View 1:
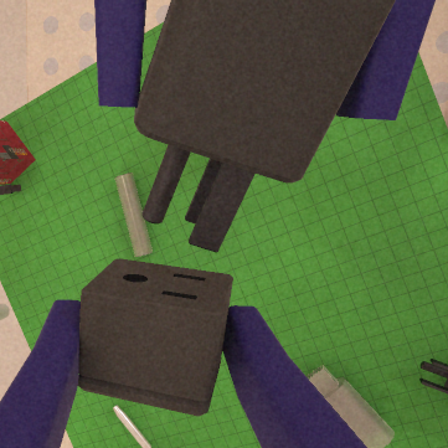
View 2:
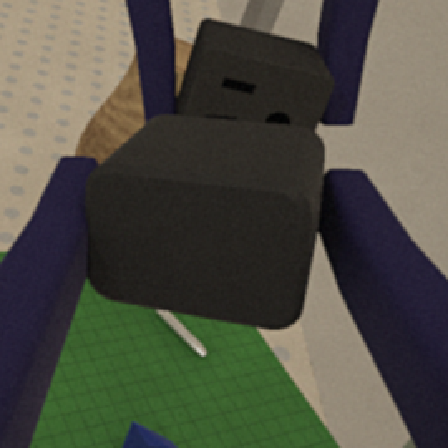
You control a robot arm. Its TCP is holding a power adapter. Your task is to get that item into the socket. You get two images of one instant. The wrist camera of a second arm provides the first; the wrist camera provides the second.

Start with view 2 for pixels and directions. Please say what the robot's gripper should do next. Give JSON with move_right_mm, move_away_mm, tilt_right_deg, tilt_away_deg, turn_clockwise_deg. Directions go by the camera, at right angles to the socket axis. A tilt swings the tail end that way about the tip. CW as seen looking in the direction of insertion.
{"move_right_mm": 3.0, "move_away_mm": -1.7, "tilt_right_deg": 12, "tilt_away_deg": 13, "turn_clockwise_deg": 15}
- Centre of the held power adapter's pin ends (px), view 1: [177, 228]
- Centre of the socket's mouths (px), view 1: [161, 282]
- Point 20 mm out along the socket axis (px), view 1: [170, 190]
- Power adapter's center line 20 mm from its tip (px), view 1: [214, 138]
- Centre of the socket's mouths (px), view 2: [252, 117]
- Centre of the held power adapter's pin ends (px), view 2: [245, 150]
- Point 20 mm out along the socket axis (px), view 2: [262, 158]
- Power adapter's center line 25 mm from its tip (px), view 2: [222, 190]
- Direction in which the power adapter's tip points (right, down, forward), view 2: [0.36, -0.27, 0.89]
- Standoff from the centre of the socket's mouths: 11.7 mm
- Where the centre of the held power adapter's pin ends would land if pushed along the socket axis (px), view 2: [240, 127]
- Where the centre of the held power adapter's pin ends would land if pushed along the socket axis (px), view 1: [171, 279]
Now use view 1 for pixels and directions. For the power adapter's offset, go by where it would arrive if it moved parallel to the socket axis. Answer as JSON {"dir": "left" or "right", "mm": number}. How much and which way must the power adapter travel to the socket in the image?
{"dir": "left", "mm": 2.2}
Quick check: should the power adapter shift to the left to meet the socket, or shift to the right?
It should shift to the left.
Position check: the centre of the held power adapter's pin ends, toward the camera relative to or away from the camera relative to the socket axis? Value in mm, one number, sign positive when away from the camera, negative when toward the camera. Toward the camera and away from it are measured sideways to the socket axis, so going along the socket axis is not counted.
2.6
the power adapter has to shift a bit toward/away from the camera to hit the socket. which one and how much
toward, 2.6 mm
